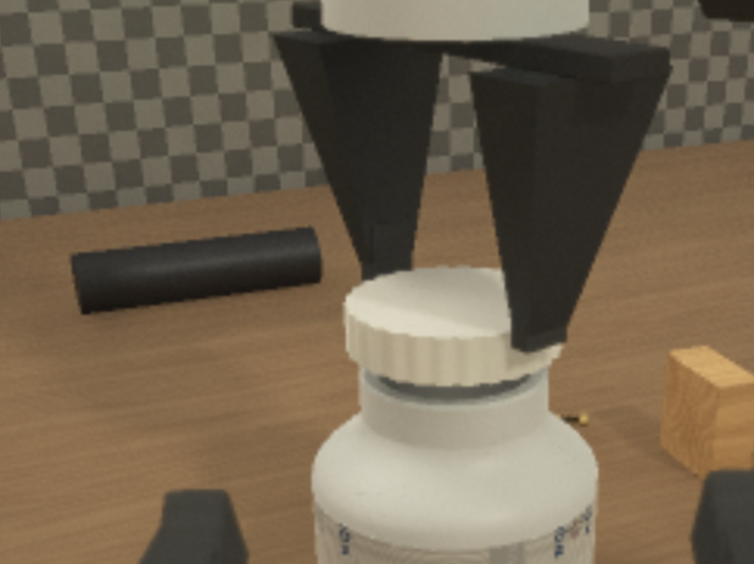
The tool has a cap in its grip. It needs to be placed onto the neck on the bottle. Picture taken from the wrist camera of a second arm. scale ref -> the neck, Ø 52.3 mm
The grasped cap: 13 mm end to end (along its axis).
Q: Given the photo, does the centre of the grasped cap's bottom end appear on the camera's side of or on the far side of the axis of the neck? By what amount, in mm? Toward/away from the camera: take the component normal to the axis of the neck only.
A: Can't tell exactly from this view: probably between 5.0 mm to the camera's side and 5.0 mm to the far side. A closer look or another angle would help.
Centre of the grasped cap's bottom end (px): (454, 344)
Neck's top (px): (454, 368)
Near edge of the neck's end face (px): (454, 405)
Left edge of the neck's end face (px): (363, 369)
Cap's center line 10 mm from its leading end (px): (453, 309)
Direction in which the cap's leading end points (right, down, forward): [0.00, 0.89, 0.47]
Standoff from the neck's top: 7.1 mm
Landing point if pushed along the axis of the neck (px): (454, 368)
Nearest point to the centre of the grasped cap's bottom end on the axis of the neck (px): (453, 344)
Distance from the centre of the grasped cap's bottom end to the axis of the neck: 0.2 mm
